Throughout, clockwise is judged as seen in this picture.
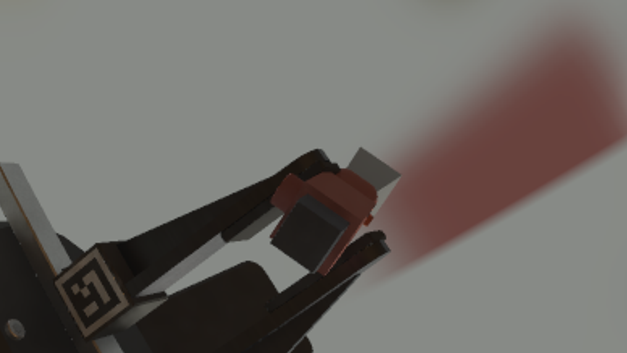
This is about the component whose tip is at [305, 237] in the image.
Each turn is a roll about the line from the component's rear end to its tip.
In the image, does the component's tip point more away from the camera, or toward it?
Toward

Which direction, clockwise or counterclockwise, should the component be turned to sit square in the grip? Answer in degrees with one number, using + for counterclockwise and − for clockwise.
-20

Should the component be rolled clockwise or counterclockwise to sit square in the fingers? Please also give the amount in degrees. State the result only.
20 deg clockwise
